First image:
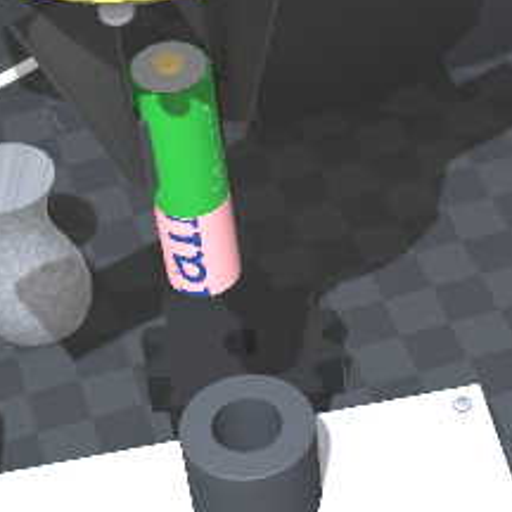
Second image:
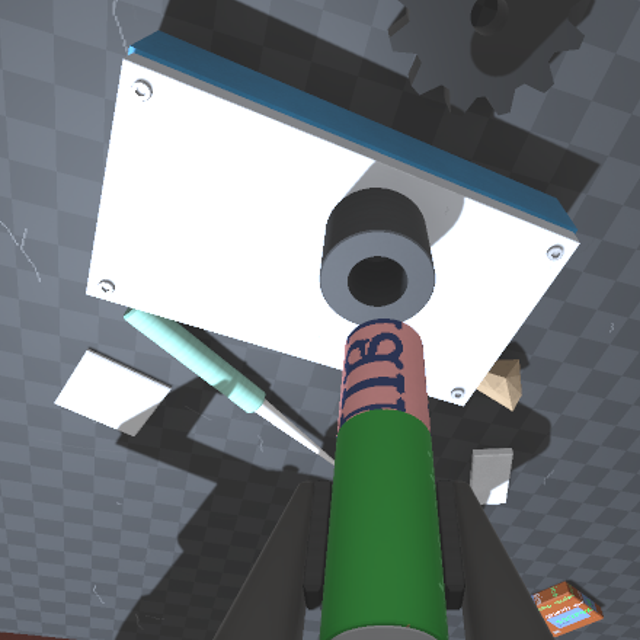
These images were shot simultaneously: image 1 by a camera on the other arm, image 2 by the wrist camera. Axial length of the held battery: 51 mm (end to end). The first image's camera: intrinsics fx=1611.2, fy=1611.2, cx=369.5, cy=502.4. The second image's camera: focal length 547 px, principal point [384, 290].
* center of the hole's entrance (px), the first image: [247, 424]
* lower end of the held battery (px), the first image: [204, 270]
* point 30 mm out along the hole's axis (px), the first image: [233, 326]
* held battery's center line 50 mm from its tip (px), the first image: [168, 66]
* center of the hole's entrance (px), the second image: [377, 282]
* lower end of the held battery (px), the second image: [384, 347]
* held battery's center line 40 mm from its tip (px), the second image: [384, 563]
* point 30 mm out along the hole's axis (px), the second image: [380, 363]
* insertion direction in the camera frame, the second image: [-0.03, -0.56, 0.83]
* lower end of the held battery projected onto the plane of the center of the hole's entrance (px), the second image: [379, 247]
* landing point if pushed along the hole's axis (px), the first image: [223, 395]
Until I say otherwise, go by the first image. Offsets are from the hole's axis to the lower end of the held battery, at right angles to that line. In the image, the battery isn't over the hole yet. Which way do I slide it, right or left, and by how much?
Right, 4.0 mm
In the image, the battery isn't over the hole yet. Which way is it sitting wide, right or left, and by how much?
Left, 4.0 mm
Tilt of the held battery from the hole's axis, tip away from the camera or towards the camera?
away
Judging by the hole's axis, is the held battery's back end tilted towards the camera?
yes
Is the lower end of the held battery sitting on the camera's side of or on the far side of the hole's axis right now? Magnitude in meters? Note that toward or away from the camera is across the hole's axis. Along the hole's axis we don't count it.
far side, 0.0091 m
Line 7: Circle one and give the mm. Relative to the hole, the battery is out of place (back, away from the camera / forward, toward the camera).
Back, away from the camera, 9.1 mm
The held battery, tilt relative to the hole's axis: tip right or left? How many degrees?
right, 1 deg
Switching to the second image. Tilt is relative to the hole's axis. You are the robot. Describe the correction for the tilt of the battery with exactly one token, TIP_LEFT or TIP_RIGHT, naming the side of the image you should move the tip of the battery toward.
TIP_LEFT
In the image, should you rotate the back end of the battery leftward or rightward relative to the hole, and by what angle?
Rightward, 2°
